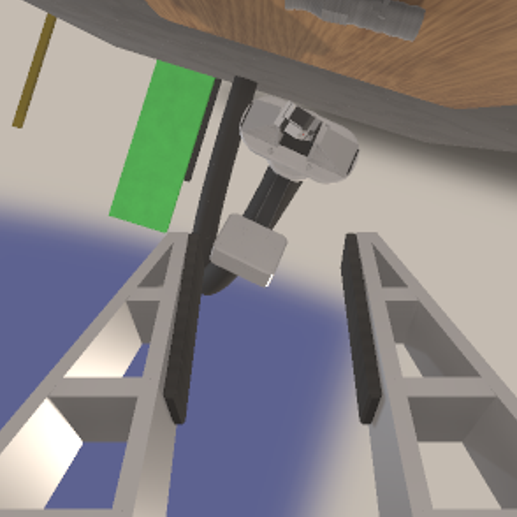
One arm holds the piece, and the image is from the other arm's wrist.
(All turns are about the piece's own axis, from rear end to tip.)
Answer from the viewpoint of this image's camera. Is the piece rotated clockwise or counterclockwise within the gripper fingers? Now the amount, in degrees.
Clockwise, 10 degrees
